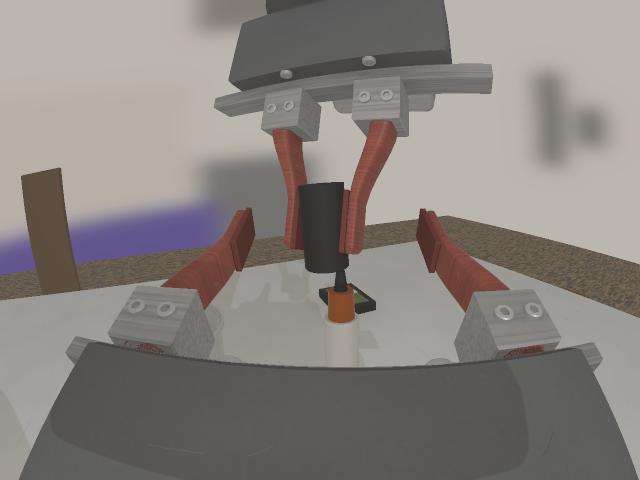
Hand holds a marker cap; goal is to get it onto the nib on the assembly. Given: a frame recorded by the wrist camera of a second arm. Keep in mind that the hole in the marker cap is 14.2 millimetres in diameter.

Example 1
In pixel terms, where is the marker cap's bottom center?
(327,266)
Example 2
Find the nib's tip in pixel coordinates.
(340,270)
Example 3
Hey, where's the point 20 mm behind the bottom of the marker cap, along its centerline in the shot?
(323,213)
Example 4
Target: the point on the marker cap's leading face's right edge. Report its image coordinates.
(349,265)
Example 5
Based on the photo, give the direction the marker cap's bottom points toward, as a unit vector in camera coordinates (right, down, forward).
[0.08, 0.97, 0.22]
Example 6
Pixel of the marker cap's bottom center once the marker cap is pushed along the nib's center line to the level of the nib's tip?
(328,287)
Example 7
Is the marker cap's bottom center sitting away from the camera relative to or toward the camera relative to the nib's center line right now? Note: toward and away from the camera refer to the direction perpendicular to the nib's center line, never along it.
Toward
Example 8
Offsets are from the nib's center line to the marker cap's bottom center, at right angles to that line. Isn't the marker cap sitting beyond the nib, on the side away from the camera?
No
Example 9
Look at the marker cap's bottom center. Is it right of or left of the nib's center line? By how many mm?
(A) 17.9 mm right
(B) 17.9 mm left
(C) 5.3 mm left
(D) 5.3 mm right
C
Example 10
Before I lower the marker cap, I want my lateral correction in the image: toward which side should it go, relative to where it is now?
The right.
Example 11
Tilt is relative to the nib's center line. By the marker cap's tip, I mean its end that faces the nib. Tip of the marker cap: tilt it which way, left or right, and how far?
2.1° to the left
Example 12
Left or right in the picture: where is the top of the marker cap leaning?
Left
